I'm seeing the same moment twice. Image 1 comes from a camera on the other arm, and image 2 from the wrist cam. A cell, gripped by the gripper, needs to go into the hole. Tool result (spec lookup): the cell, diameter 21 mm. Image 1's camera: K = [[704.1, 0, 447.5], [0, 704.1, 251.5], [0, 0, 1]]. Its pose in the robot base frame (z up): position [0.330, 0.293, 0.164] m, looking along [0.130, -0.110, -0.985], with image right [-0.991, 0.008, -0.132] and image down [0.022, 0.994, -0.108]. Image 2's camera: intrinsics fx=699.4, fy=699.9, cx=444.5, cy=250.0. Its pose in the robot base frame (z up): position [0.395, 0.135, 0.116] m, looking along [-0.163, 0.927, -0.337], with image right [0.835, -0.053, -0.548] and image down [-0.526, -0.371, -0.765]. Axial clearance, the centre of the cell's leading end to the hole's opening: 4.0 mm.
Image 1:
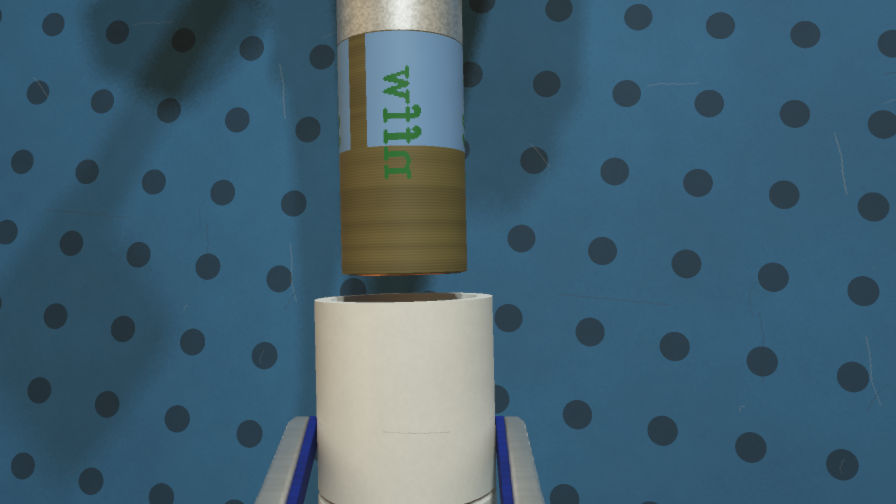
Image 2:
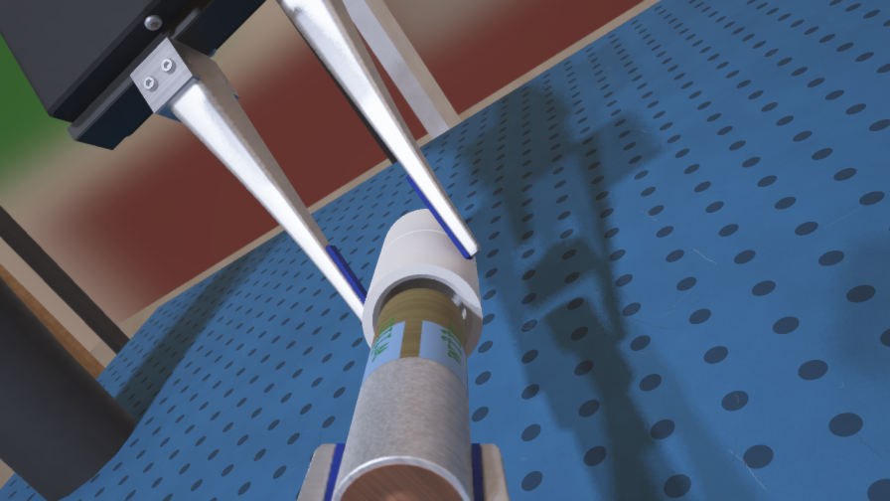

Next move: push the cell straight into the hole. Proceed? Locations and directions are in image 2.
Yes. It's lined up and straight, so guide it straight in.
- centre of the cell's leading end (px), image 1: (404, 273)
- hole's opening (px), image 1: (404, 297)
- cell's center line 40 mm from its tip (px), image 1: (400, 35)
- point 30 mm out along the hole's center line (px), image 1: (400, 118)
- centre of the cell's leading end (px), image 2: (421, 328)
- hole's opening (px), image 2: (422, 321)
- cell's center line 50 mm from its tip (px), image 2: (409, 444)
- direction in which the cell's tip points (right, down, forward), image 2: [0.01, -0.29, 0.96]
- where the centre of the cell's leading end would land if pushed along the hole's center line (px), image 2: (421, 322)
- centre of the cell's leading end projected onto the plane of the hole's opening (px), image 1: (405, 297)
